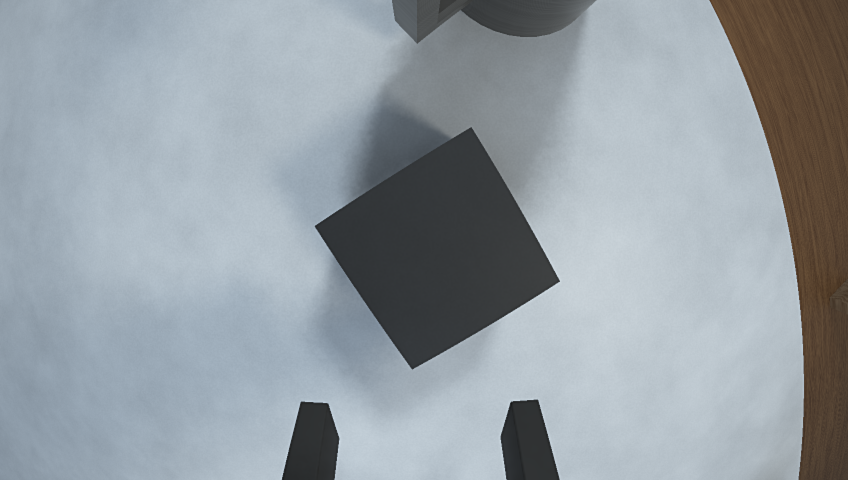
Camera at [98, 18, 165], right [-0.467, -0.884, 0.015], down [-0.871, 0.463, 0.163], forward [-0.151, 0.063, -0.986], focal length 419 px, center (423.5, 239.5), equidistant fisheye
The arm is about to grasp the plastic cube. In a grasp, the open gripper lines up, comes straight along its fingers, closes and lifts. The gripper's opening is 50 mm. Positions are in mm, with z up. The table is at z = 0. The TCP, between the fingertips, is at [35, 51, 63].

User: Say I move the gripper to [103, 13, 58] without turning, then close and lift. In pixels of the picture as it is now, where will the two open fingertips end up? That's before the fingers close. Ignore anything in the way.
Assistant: [328, 147] and [521, 147]

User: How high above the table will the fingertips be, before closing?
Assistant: 58 mm

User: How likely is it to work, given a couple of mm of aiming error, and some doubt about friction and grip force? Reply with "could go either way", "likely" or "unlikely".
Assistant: unlikely

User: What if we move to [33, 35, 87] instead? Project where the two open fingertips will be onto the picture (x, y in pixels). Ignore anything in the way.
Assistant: [376, 463] and [582, 451]

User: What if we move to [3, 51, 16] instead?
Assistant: [395, 417] and [513, 413]

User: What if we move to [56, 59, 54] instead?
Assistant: [279, 363] and [444, 366]
